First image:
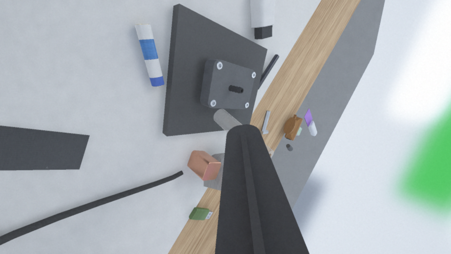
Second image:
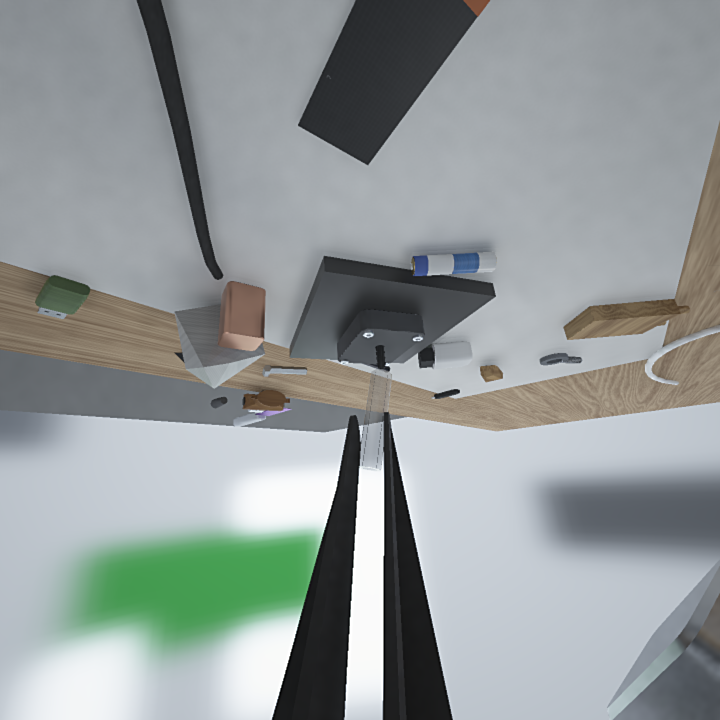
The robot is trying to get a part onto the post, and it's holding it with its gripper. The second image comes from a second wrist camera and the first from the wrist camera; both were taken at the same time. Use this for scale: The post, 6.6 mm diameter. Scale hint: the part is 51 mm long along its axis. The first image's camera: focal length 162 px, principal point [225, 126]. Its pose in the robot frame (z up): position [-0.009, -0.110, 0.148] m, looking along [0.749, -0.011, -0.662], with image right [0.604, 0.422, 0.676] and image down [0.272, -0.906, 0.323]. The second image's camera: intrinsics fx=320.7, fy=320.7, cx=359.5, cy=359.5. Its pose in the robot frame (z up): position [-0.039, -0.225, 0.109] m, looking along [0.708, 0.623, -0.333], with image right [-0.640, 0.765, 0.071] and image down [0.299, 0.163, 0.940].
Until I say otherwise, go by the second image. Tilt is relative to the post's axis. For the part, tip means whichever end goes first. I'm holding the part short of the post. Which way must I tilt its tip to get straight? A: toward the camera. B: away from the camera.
A

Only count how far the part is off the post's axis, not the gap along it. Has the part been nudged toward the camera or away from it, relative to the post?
Toward it

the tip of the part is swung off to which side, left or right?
right

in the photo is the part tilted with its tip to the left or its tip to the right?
right
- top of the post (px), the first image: [241, 90]
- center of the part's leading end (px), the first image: [219, 115]
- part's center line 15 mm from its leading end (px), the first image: [231, 125]
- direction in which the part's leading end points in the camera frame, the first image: [-0.58, -0.55, 0.60]
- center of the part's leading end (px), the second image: [381, 373]
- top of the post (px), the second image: [381, 368]
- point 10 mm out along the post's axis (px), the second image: [383, 381]
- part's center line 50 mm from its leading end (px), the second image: [369, 467]
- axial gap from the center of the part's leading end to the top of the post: 18.0 mm
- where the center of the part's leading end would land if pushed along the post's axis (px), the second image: [378, 343]
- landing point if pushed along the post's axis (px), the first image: [205, 109]
